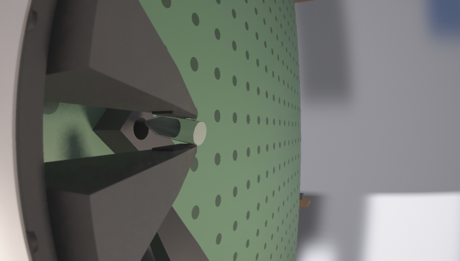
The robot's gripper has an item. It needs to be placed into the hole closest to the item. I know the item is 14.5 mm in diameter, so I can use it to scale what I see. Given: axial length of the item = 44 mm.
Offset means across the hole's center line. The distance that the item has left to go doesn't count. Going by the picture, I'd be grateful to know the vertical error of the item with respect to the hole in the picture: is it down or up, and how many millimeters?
Up, 4.3 mm
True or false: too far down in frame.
False
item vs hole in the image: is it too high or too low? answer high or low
high
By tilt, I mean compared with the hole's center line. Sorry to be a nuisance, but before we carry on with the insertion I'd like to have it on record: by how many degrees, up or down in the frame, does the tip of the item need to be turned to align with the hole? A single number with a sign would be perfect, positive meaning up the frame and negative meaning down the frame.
-10°
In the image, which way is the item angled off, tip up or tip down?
Tip up
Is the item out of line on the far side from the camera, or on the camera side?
On the camera side, 1.6 mm.
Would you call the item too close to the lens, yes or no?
Yes
